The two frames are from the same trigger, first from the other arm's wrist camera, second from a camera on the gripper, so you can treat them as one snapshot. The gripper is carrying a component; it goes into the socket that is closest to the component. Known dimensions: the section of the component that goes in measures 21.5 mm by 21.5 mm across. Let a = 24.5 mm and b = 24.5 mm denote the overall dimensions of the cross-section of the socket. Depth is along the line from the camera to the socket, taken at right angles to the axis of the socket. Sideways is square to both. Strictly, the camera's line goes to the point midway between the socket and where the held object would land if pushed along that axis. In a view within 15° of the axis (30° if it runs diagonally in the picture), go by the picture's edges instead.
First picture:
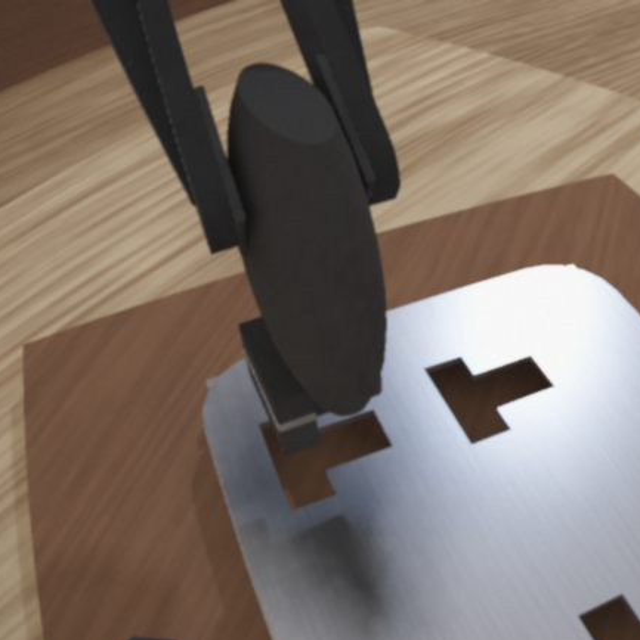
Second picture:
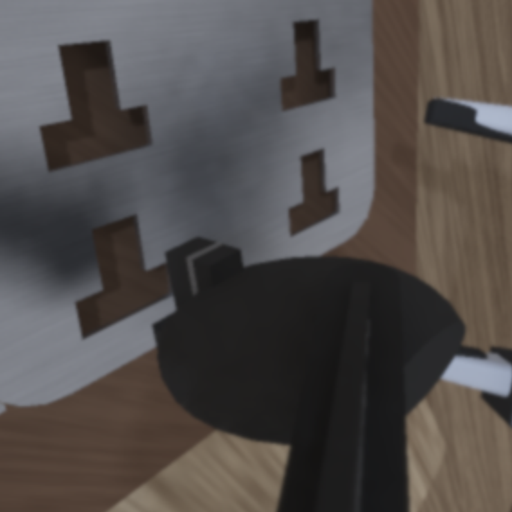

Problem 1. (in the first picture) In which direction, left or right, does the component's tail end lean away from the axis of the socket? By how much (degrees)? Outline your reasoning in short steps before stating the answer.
Tip at (321,398)
50 mm back along its center line: (289,160)
If it were straight, that would be at (279,162)
The difference has a component of 10.5 px right
At about 7.06 px/mm, that's 10.5 / 7.06 = 1.5 mm
Its tail end leans asin(1.5 / 50) = 2° that way, so its tip points left
Answer: 2 degrees right

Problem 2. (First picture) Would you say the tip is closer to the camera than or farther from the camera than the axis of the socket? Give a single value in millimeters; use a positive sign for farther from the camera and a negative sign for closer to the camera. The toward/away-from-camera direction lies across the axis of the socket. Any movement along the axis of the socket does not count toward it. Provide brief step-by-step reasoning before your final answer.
The first picture: tip at (321,398), socket at (328,446)
The second picture: tip at (187,286), socket at (123,270)
Let g be the gap along the axis, d the offset away from the first picture's camera, and s the offset to the right in the first picture
s ≈ 0.4 mm
In the first picture it looks 9.0 mm out along the axis: 0.63 g + 0.78 d = 9.0
In the second picture it looks 13.6 mm out along the axis: 0.62 g - 0.67 d - 0.42 s = 13.6
Solving: g = 18.5 mm, d = -3.4 mm
Answer: -3.4

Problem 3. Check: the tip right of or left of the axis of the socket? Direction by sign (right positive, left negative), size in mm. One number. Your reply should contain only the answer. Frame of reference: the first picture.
0.4

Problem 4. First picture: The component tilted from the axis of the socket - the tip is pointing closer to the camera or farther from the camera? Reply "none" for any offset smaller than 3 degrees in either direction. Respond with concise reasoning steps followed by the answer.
If it were straight, the component would be seen about 43° from end-on
It's seen about 43° from end-on
Its tail end leans 43 - 43 = 0°
Answer: none

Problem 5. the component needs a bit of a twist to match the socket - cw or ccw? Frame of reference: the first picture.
cw

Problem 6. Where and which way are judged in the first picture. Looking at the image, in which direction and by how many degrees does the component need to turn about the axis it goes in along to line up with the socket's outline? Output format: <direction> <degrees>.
clockwise 2
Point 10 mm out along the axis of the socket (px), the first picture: (322,415)
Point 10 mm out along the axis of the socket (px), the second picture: (150,281)
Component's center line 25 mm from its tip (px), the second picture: (270,317)
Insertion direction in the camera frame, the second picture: [-0.82, -0.19, 0.54]
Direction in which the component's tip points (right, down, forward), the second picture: [-0.82, -0.16, 0.55]
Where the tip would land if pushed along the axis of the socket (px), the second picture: (136,265)
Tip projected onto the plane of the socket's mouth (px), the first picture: (333,458)

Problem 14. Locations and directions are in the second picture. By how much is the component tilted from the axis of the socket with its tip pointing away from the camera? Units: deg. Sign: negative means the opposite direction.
1
